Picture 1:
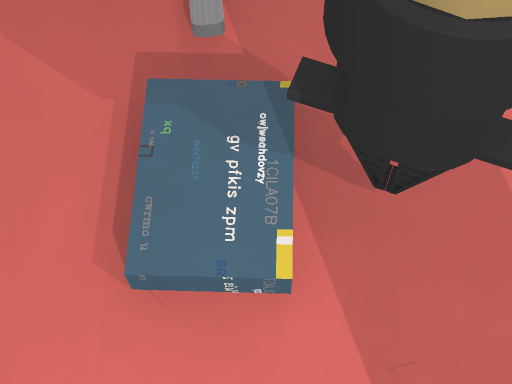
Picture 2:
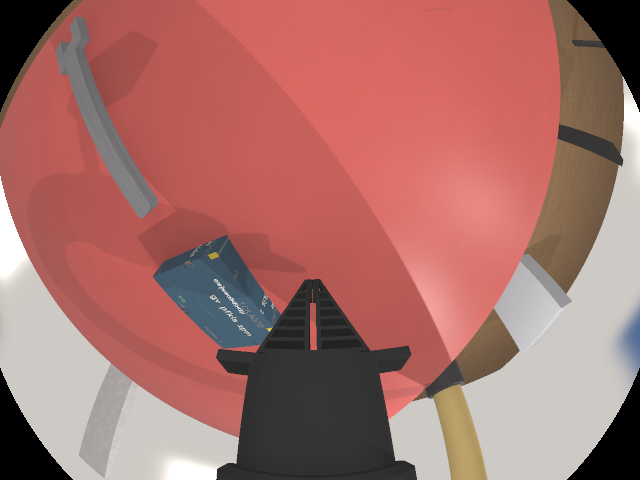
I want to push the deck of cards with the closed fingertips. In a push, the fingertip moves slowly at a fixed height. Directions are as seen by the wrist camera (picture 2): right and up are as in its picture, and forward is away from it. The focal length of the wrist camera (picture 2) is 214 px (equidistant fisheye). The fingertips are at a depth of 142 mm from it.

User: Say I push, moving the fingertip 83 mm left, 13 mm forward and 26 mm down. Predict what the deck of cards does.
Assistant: It slides along with almost no turn.

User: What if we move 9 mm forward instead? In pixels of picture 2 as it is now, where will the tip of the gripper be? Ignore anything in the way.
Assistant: (313, 279)

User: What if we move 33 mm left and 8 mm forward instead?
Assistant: (267, 278)

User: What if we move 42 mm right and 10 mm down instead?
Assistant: (373, 294)

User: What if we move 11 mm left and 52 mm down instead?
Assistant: (298, 350)
